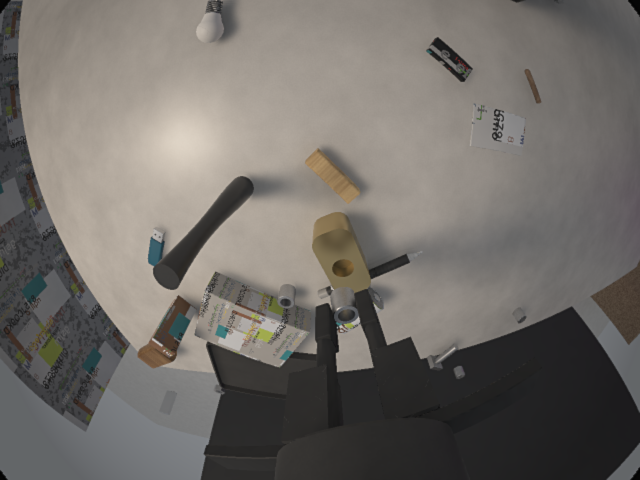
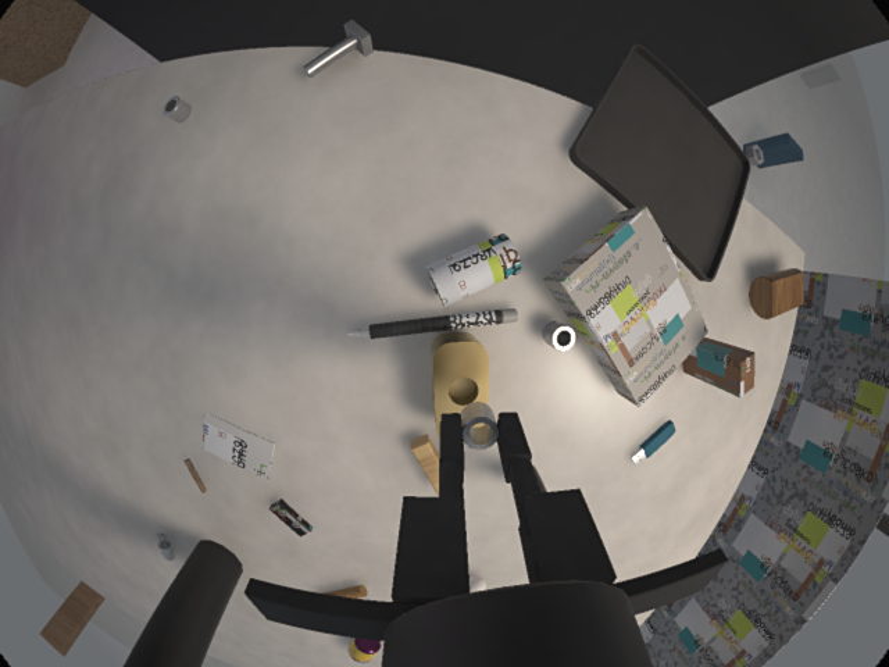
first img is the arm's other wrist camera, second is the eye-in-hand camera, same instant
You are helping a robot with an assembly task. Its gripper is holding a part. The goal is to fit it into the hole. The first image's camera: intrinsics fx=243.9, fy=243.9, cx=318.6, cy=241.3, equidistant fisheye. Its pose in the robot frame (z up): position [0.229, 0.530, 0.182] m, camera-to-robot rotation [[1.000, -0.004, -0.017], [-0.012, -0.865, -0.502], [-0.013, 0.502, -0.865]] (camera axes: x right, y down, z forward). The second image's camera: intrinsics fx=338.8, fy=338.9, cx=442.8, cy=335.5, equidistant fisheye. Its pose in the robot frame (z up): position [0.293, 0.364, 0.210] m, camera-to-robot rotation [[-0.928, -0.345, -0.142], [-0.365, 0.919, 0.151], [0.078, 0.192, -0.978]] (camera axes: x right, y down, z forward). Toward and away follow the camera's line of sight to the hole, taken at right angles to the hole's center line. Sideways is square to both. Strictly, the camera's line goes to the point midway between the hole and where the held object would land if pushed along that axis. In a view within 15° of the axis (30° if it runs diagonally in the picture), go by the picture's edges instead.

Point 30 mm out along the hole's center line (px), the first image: (346, 294)
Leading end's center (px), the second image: (476, 417)
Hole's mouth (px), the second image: (463, 391)
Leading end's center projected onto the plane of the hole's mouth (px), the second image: (467, 394)

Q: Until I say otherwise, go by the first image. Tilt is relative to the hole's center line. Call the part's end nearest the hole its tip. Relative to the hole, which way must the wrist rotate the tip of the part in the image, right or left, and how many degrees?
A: Right, 4 degrees

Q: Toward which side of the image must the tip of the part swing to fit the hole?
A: Right
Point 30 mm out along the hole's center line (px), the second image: (471, 412)
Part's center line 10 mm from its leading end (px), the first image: (344, 306)

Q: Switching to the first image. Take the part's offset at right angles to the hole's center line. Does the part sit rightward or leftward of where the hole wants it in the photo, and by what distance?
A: Leftward, 2.4 mm

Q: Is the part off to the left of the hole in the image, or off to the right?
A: It's off to the left.
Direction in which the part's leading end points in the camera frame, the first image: [-0.06, -0.48, 0.87]
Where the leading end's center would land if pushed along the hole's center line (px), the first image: (339, 267)
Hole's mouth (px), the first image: (343, 268)
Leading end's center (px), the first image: (342, 296)
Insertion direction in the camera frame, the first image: [0.01, -0.50, 0.86]
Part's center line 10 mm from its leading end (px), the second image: (478, 426)
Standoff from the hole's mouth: 32.4 mm

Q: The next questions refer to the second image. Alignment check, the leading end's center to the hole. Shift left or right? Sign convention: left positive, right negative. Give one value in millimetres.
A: 1.4

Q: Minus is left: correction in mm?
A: -1.4 mm
